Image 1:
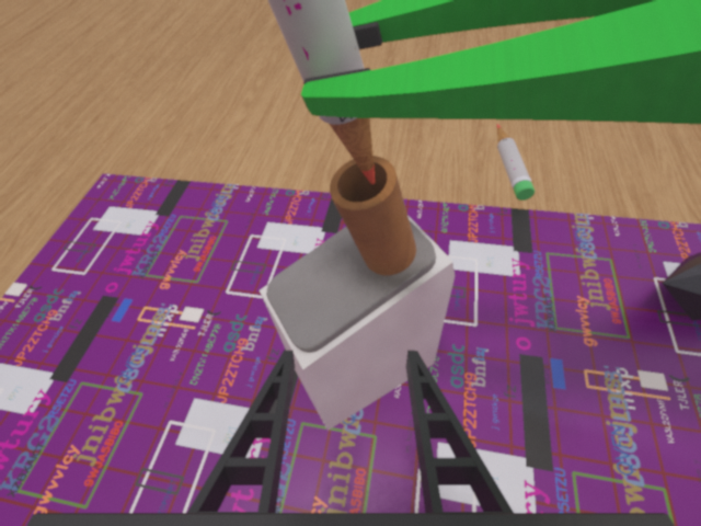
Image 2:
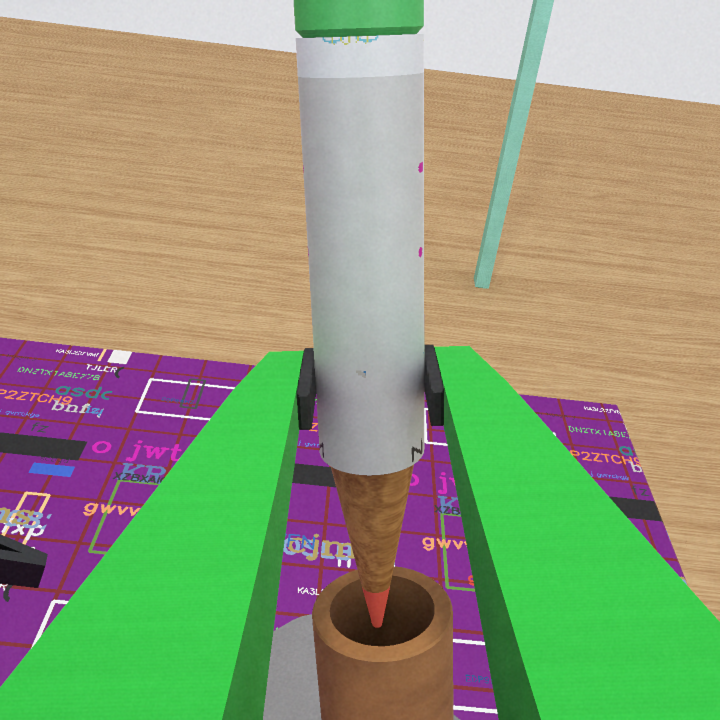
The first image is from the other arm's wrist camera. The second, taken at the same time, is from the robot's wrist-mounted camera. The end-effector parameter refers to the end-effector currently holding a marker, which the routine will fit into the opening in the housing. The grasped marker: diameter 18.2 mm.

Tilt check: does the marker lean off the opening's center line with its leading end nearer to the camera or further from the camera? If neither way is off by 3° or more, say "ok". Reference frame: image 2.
ok
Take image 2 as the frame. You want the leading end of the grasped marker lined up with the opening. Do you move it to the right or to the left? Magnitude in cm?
0.11 cm right
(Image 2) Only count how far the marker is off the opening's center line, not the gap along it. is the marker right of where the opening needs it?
no
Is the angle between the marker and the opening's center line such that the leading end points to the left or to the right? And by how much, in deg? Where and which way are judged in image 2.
1.0° left
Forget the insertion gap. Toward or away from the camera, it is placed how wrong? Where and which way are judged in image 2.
Too much toward the camera
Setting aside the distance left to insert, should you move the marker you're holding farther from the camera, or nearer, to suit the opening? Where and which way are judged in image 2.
Farther
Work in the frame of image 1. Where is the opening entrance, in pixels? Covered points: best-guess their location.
(362, 181)
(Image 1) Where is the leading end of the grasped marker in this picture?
(372, 182)
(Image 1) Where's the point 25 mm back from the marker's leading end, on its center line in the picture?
(355, 135)
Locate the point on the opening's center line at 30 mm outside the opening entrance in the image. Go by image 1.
(339, 124)
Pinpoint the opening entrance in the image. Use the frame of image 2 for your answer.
(382, 608)
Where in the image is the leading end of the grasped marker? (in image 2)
(377, 624)
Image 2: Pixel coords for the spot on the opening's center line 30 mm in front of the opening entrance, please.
(375, 477)
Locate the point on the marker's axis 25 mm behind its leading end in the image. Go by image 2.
(373, 513)
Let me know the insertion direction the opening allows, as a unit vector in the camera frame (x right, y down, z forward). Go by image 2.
[0.05, 0.92, 0.39]
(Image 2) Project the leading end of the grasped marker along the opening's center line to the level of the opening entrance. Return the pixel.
(377, 625)
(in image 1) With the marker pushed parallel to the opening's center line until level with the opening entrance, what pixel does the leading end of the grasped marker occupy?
(372, 182)
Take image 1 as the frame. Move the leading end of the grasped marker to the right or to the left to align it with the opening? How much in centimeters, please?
0.39 cm left
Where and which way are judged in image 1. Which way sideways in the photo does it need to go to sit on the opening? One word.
left
